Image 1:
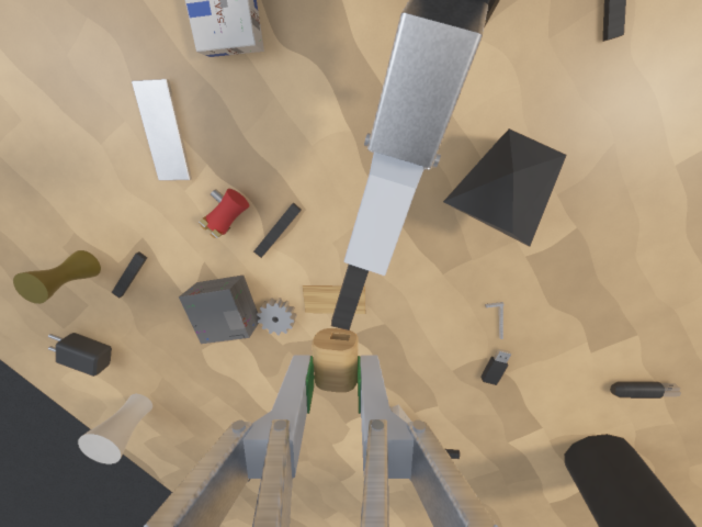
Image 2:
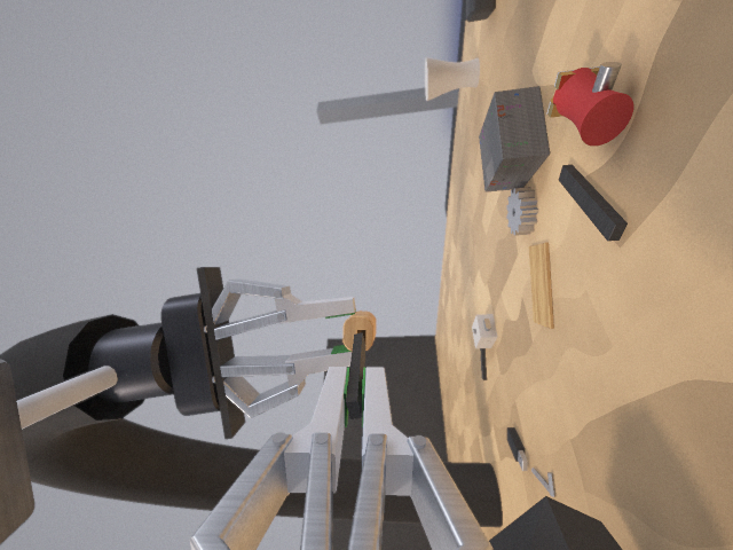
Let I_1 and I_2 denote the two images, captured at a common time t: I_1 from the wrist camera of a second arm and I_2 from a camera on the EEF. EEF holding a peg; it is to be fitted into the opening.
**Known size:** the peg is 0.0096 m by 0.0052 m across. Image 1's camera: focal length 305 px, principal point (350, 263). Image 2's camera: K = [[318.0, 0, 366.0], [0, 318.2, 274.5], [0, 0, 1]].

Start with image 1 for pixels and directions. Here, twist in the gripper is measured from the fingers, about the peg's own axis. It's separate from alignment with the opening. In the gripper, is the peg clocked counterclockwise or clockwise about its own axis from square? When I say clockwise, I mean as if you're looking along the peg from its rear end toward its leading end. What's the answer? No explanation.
Counterclockwise
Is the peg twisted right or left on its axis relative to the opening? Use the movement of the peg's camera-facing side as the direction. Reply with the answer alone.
Right
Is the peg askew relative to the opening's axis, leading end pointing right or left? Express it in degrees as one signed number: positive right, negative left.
-17
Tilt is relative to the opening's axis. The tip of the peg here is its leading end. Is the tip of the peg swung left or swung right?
It's swung left.
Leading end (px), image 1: (340, 325)
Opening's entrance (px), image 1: (340, 336)
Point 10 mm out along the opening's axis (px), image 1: (339, 319)
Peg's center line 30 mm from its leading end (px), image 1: (356, 273)
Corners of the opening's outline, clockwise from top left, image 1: (332, 332), (350, 334), (348, 340), (329, 338)
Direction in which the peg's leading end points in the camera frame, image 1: [-0.28, 0.90, 0.33]
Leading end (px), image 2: (360, 340)
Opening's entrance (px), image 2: (361, 337)
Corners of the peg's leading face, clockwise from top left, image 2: (354, 333), (362, 332), (365, 346), (357, 347)
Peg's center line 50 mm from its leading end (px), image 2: (355, 393)
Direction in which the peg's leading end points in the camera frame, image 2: [0.02, -0.30, 0.95]
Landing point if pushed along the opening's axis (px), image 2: (361, 337)
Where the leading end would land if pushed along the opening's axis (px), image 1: (340, 336)
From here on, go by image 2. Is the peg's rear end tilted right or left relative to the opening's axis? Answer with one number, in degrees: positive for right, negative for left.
4
